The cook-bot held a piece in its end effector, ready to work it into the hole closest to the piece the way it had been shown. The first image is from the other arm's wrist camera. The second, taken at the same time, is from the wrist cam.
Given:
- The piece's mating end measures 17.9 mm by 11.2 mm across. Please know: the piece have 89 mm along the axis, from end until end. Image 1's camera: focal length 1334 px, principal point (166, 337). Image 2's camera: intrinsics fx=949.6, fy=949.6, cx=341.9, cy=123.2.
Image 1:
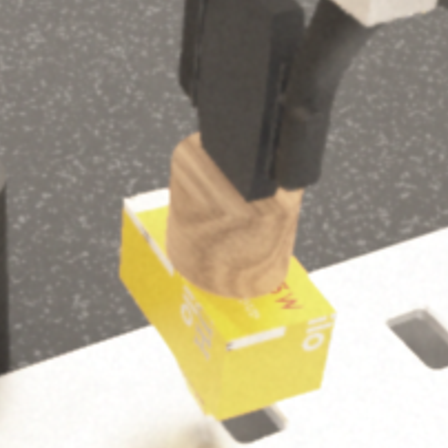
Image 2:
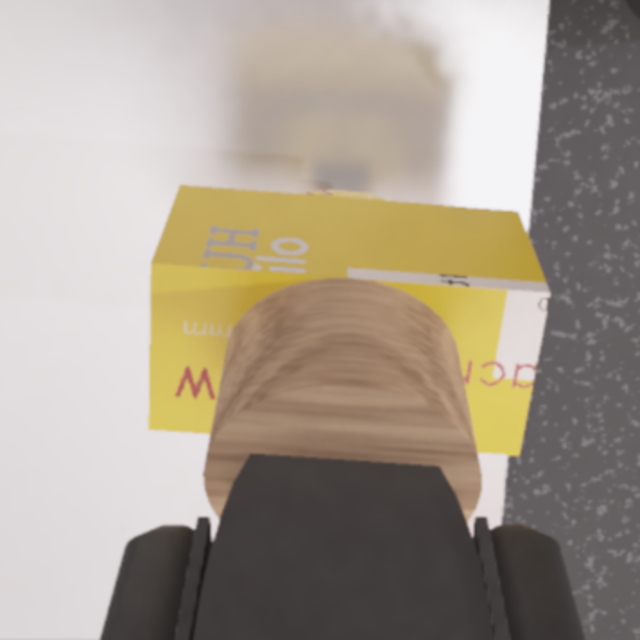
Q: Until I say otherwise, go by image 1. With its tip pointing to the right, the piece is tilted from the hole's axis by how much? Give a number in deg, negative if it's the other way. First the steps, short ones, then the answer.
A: Tip at (208, 398)
50 mm back along its center line: (234, 192)
If it were straight, that would be at (233, 192)
The difference has a component of 0.9 px to the right
At about 5.91 px/mm, that's 0.9 / 5.91 = 0.2 mm
Its back end leans asin(0.2 / 50) = 0° that way
=> 0
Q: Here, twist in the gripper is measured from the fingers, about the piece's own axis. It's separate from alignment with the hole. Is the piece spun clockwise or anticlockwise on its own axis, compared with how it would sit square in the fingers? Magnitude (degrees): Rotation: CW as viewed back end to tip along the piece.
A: 5° clockwise
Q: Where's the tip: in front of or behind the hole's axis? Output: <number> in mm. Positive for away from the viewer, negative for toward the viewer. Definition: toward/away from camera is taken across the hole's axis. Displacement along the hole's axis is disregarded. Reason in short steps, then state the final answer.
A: Image 1: tip at (208, 398), hole at (241, 405)
Image 2: tip at (342, 208), hole at (340, 241)
Let g be the gap along the axis, d the offset away from image 1's camera, and s the offset to the right in image 1
s ≈ -6.7 mm
In image 1 it looks 0.3 mm out along the axis: 0.71 g + 0.71 d + 0.01 s = 0.3
In image 2 it looks 0.4 mm across the axis (right is positive): 0.79 d - 0.61 s = 0.4
Solving: g = 5.2 mm, d = -4.7 mm
=> -4.7
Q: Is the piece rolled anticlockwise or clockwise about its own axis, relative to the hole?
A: Clockwise
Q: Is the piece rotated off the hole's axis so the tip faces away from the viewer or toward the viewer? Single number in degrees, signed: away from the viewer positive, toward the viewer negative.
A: 0
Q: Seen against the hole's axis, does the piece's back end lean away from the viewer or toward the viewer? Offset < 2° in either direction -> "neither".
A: neither
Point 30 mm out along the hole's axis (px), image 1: (258, 292)
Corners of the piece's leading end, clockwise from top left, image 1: (185, 387), (210, 379), (231, 410), (205, 417)
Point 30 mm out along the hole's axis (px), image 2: (340, 360)
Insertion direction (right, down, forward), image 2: [0.00, -0.37, 0.93]
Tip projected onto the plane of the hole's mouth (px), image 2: (342, 192)
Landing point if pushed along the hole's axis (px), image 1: (205, 417)
